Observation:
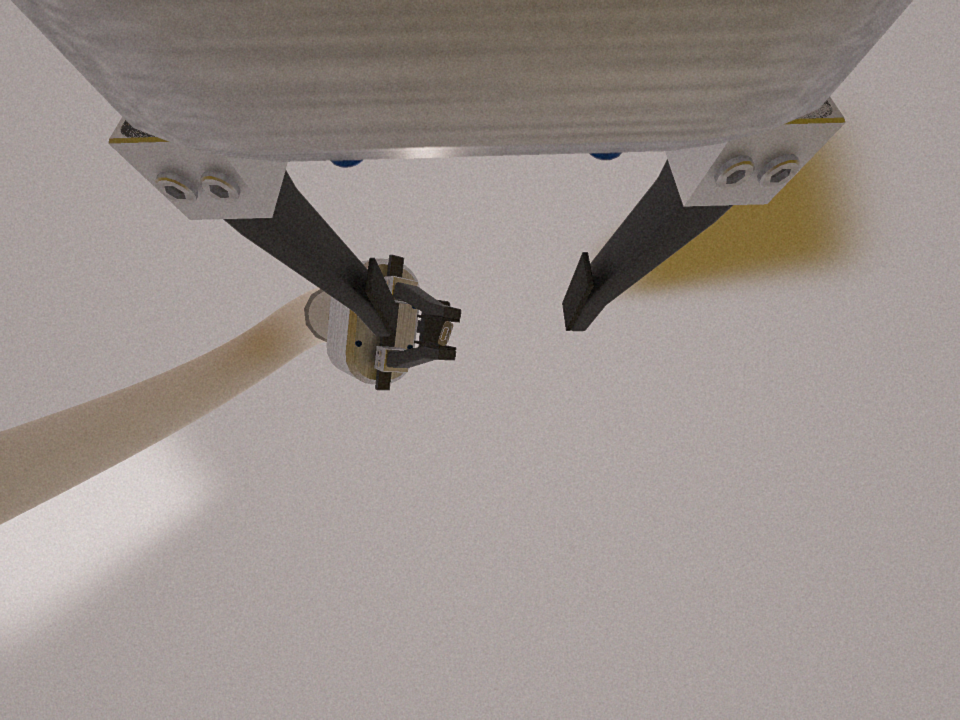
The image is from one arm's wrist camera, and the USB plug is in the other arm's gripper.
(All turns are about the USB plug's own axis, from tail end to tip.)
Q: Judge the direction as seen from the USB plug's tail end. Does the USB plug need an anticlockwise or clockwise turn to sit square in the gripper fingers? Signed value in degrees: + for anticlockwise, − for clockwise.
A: -11

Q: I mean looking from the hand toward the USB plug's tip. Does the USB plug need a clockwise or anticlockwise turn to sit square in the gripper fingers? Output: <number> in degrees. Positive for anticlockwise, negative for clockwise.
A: -11

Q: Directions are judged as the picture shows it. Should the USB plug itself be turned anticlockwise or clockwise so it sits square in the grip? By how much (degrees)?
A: 11° anticlockwise
